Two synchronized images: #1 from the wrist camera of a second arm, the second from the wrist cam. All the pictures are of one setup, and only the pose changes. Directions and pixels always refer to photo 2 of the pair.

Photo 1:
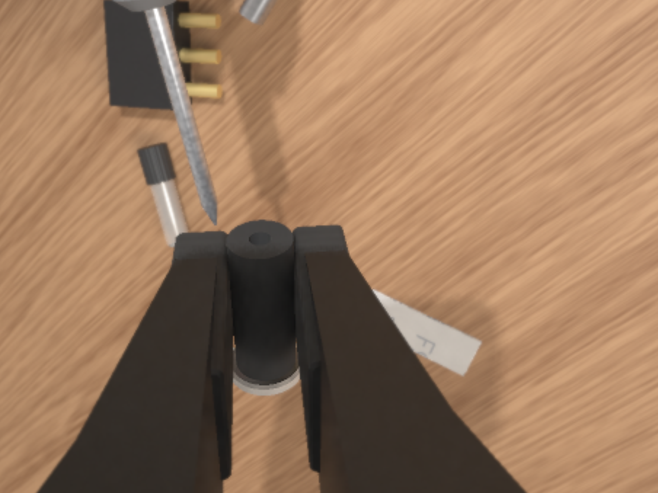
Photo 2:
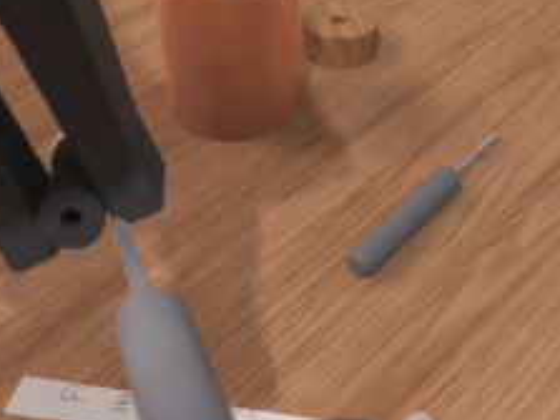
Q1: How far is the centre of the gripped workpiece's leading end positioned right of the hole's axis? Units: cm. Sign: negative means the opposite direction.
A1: 0.71

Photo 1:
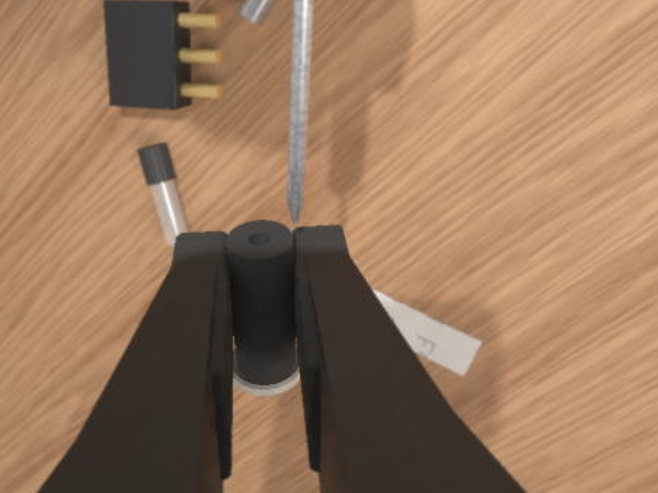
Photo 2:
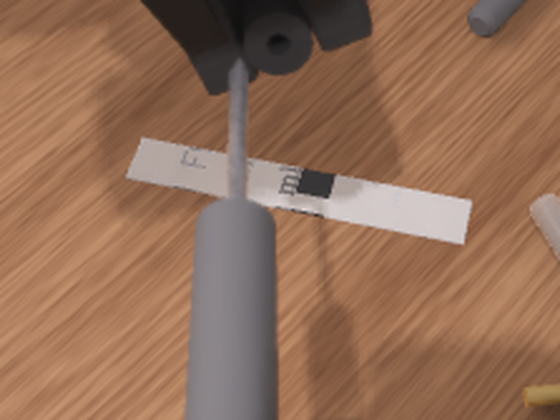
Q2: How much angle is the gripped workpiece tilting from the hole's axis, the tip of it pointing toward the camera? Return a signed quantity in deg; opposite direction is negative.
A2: 3.6
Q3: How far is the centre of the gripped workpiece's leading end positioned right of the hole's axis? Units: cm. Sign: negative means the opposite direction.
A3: -0.61

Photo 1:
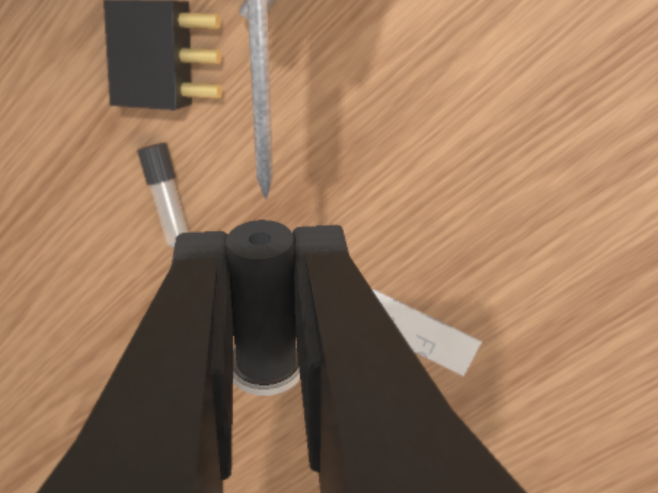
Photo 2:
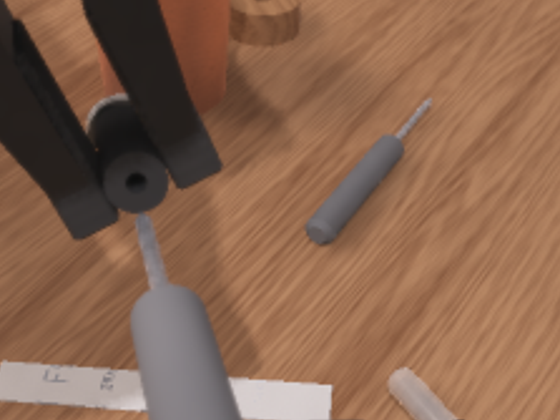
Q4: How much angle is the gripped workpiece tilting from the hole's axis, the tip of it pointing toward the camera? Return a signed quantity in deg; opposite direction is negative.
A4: 0.0

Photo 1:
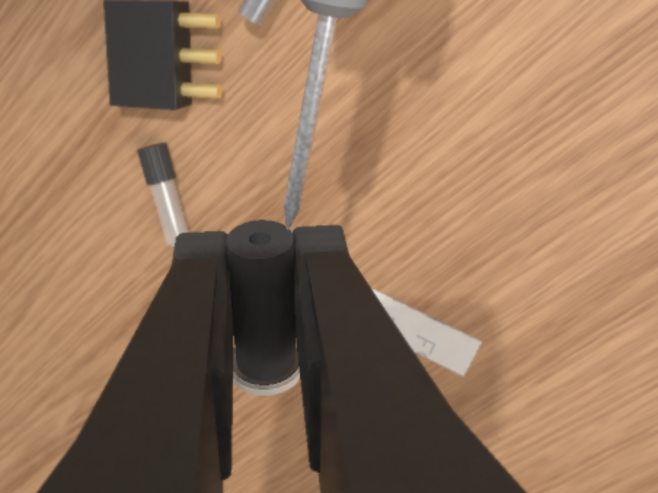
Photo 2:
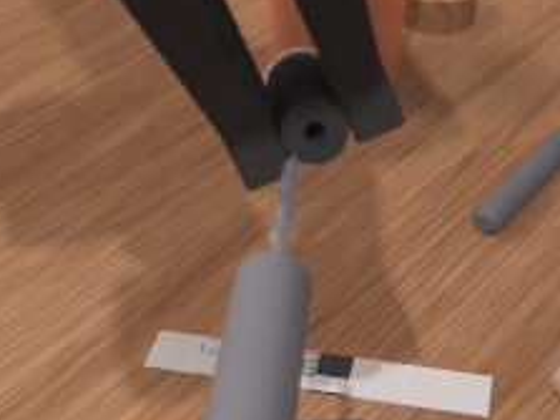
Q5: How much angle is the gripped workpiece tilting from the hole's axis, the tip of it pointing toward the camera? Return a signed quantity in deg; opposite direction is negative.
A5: 5.2
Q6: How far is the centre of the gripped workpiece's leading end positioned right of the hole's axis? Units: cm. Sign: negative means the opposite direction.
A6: -0.42

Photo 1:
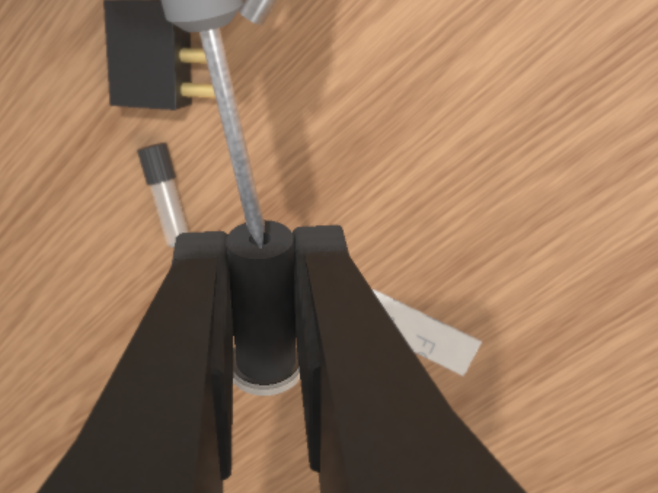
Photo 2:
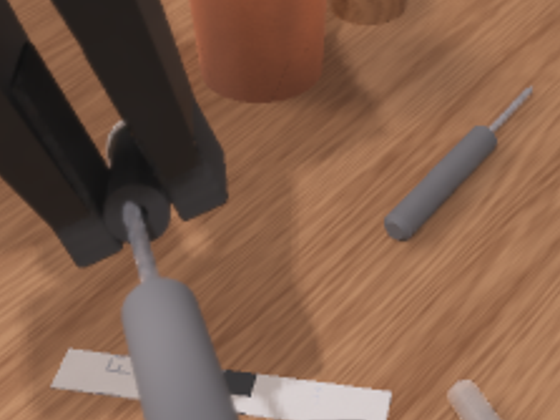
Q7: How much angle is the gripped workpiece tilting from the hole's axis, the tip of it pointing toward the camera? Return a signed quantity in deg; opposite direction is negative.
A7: -2.5
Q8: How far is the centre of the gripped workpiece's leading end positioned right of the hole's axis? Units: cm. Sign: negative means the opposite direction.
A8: -0.17
